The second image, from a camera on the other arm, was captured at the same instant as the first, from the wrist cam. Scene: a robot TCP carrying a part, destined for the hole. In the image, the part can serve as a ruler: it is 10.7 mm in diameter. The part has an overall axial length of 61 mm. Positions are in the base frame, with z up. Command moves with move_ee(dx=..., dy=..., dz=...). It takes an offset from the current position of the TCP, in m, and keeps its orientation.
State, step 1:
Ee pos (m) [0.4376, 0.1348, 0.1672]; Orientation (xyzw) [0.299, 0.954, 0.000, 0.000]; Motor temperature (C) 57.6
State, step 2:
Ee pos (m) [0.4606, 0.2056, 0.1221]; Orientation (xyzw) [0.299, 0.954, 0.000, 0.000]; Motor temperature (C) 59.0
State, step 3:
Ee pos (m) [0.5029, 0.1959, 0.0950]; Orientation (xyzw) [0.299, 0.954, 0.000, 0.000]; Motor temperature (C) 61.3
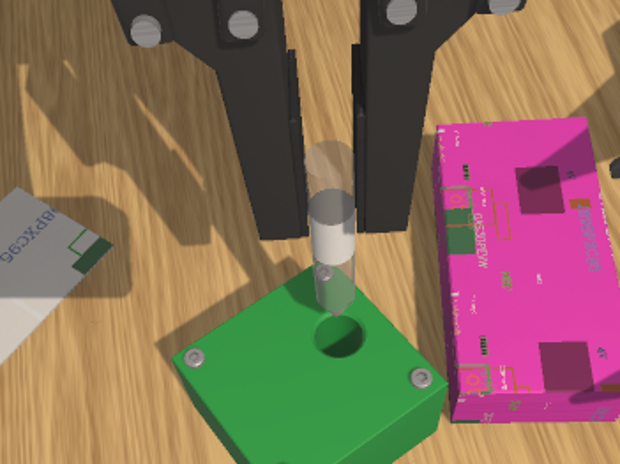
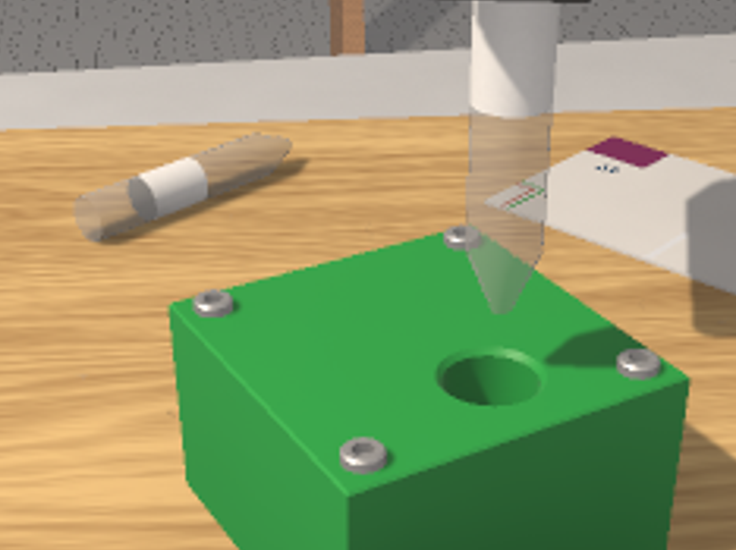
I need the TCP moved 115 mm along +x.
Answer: move_ee(dx=0.1150, dy=0.0000, dz=0.0000)
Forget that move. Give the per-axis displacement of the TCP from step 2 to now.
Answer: [0.0423, -0.0097, -0.0271]
